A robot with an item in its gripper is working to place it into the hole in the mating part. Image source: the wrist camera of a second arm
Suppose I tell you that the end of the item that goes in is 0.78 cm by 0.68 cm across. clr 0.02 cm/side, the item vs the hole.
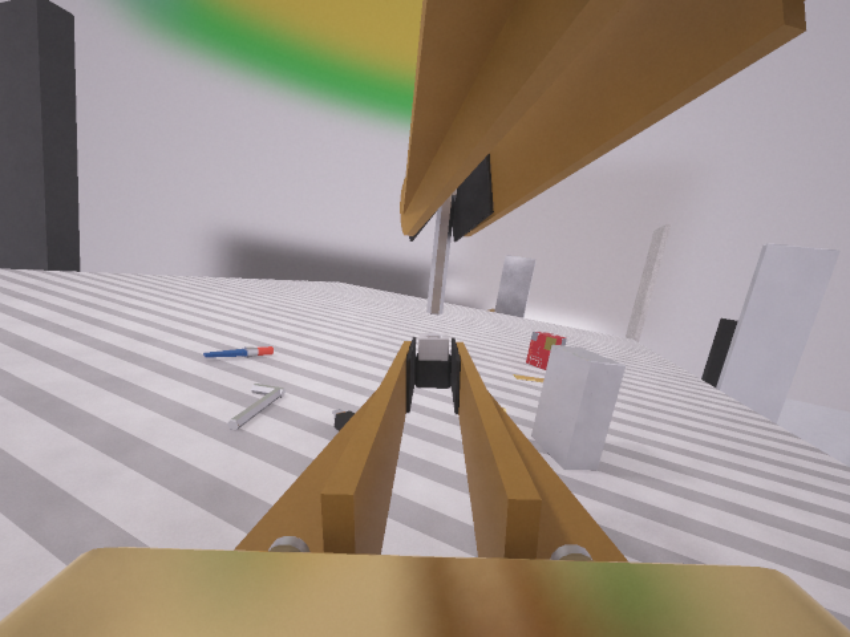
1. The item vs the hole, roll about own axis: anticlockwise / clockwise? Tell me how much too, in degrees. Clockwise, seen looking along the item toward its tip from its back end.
Can't tell exactly from this view: probably between 21 deg clockwise and 18 deg anticlockwise. I'd look again from closer, or from another side.

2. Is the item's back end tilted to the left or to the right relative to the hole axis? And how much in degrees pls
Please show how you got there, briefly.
Tip at [434, 313]
30 mm back along its center line: [441, 250]
If it were straight, that would be at [435, 249]
The difference has a component of 5.5 px to the right
At about 2.15 px/mm, that's 5.5 / 2.15 = 2.6 mm
Its back end leans asin(2.6 / 30) = 5° that way, so its tip points to the left
Answer: 5 deg right
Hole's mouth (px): [433, 336]
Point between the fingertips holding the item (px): [431, 218]
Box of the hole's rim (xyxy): [425, 334, 441, 337]
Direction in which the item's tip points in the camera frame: [-0.10, 0.98, 0.19]
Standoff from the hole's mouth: 11.0 mm
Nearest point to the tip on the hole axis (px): [434, 313]
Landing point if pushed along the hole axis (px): [434, 336]
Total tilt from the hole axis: 5 deg
